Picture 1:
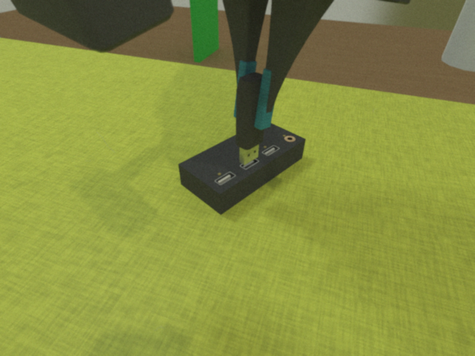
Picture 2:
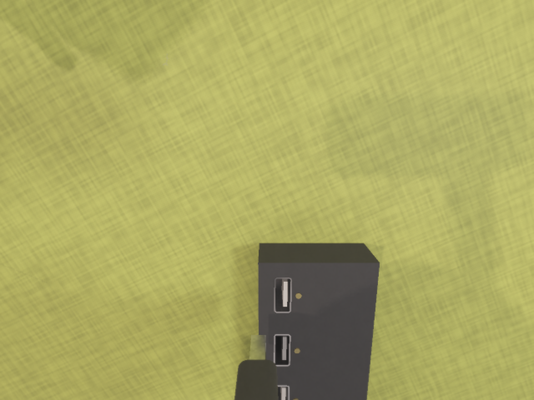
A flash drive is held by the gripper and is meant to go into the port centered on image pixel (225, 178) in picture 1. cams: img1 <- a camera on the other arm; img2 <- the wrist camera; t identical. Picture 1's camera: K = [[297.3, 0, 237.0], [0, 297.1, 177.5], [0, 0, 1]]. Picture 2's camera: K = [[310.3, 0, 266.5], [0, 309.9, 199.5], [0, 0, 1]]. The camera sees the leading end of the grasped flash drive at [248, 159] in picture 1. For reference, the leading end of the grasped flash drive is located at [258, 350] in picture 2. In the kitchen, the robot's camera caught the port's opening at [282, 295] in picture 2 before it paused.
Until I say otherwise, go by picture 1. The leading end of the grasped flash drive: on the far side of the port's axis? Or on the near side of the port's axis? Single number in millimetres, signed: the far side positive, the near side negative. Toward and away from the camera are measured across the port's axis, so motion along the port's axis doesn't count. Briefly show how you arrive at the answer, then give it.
Picture 1: tip at [248, 159], port at [225, 178]
Picture 2: tip at [258, 350], port at [282, 295]
Let g be the gap along the axis, d the offset away from picture 1's camera, and s the offset to the right in picture 1
s ≈ 14.0 mm
In picture 1 it looks 10.9 mm out along the axis: 0.77 g + 0.64 d - 0.03 s = 10.9
In picture 2 it looks -9.1 mm across the axis (right is positive): 0.63 d - 0.78 s = -9.1
Solving: g = 12.3 mm, d = 2.9 mm
So: 2.9

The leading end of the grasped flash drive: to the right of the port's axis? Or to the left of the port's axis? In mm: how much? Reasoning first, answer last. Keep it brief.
Tip at [248, 159], port at [225, 178]
Gap along the axis ≈ 12.3 mm
Pushed straight in, it lands at [247, 175]
Its miss has a component of 22.6 px right
Scale that way ≈ 1.61 px/mm
Offset = 22.6 / 1.61 = 14.0 mm
So: 14.0 mm right
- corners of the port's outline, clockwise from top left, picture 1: [215, 180], [229, 172], [235, 175], [220, 184]
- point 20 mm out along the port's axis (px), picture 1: [224, 151]
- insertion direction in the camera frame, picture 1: [-0.02, 0.77, 0.64]
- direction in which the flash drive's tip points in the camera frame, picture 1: [-0.02, 0.77, 0.64]
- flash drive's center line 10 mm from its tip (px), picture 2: [257, 376]
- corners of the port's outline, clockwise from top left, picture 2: [275, 278], [290, 278], [289, 311], [275, 311]
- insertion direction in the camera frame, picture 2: [0.00, -0.24, 0.97]
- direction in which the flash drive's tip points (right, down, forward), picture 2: [0.00, -0.24, 0.97]
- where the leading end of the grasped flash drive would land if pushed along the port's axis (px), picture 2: [259, 325]
